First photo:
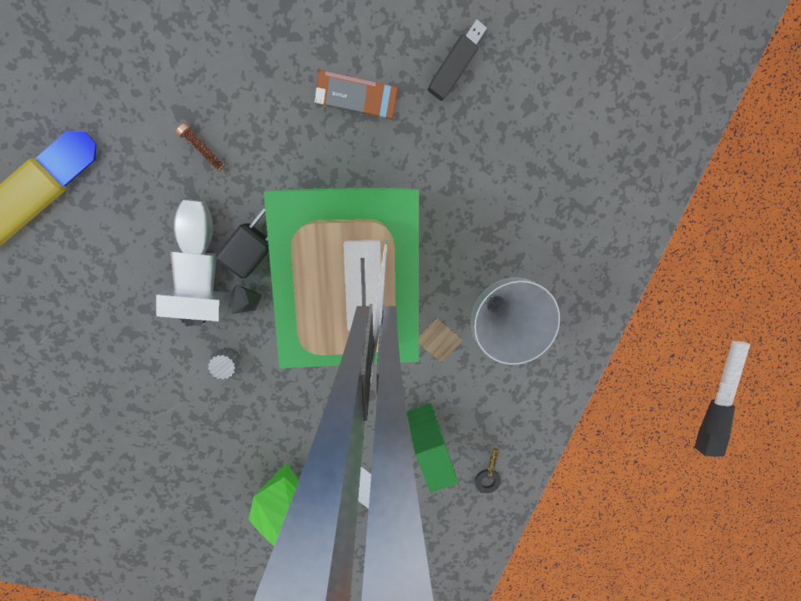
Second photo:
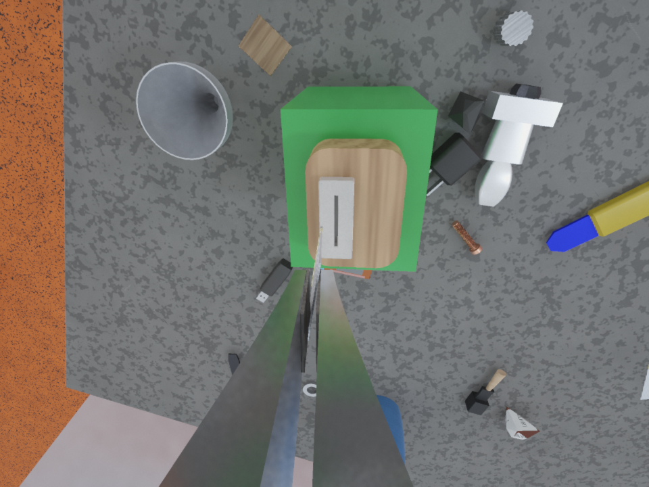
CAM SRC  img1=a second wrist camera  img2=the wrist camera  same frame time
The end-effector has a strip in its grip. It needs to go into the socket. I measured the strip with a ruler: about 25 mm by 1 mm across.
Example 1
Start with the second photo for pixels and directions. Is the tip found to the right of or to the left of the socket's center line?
left
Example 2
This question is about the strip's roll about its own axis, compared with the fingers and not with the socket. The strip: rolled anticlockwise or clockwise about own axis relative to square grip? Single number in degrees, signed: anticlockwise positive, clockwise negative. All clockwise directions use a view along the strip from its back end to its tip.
-9
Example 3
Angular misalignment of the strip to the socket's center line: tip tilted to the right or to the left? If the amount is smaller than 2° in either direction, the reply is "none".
left
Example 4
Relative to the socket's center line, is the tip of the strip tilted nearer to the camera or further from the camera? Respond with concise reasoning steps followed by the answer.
If it were straight, the strip would be seen about 31° from end-on
It's seen about 16° from end-on
Its back end leans 31 - 16 = 15° nearer to the camera, so its tip points further from the camera
So: further
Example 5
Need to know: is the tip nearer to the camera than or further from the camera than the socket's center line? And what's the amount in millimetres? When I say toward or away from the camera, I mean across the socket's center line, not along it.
further, 11.2 mm
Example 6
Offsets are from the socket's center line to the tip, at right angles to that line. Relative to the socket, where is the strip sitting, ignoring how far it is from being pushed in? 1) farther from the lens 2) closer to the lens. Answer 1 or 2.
1
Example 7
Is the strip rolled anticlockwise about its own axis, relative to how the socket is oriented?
no
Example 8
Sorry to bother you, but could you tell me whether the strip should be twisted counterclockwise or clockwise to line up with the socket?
Counterclockwise
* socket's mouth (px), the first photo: (363,287)
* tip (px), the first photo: (381,268)
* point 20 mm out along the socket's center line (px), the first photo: (363,299)
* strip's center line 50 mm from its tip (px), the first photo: (376,341)
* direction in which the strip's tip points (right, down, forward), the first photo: [0.00, -0.50, 0.86]
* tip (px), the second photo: (317,253)
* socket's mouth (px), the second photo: (336,222)
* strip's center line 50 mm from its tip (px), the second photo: (314,296)
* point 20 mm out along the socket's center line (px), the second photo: (333,243)
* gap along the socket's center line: 11.5 mm
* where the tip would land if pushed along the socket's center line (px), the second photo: (319,241)
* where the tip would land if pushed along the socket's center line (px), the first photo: (380,263)
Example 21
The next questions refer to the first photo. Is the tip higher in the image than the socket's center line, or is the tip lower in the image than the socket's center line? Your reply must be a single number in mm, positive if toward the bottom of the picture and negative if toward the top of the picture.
-10.2
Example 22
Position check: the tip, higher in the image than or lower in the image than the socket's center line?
higher
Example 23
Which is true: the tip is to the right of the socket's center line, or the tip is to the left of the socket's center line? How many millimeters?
right, 7.5 mm
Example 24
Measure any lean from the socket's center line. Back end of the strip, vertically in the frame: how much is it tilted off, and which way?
15°, down
